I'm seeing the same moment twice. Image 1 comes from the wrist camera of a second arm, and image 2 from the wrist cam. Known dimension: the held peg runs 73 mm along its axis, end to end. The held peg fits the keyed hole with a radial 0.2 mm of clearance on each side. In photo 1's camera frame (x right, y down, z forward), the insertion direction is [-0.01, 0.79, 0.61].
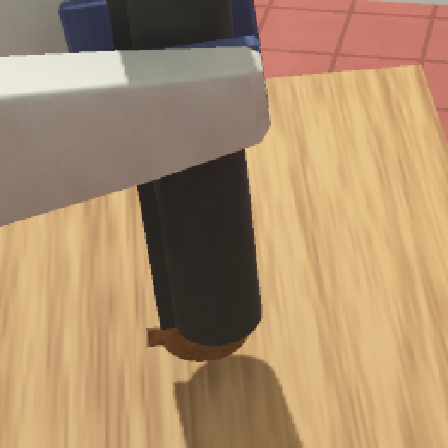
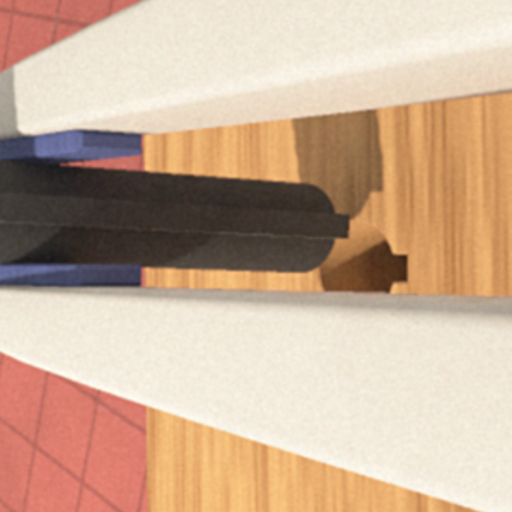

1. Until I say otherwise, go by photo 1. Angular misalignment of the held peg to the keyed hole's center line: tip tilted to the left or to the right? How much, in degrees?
1 degree right
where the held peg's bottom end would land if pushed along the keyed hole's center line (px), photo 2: x=341, y=228
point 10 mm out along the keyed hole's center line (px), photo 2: x=289, y=268
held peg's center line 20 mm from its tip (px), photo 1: x=201, y=185
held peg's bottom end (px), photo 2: x=301, y=228
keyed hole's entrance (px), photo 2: x=354, y=268
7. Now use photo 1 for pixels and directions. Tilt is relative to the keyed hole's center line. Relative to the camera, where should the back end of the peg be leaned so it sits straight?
Away from the camera
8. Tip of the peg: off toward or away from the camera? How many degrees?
Away, 2°
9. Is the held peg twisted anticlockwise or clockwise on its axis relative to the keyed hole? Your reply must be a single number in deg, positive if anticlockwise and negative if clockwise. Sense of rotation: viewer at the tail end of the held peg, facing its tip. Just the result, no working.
-1
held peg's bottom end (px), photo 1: x=218, y=315
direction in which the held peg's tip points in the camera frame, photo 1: [0.00, 0.77, 0.64]
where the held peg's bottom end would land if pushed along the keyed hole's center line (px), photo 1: x=222, y=354
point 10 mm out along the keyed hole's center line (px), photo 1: x=197, y=270
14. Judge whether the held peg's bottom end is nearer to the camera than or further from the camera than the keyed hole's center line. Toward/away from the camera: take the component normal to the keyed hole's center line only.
nearer
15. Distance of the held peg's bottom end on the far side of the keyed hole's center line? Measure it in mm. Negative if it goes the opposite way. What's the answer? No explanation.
-4.8
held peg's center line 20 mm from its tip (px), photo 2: x=165, y=220
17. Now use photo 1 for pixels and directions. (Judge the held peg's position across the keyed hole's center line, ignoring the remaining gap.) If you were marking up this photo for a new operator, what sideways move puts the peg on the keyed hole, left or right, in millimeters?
Left, 1.8 mm
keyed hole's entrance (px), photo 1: x=205, y=331
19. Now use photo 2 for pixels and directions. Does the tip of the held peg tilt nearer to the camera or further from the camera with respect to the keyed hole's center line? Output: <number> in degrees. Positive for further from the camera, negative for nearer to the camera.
+1
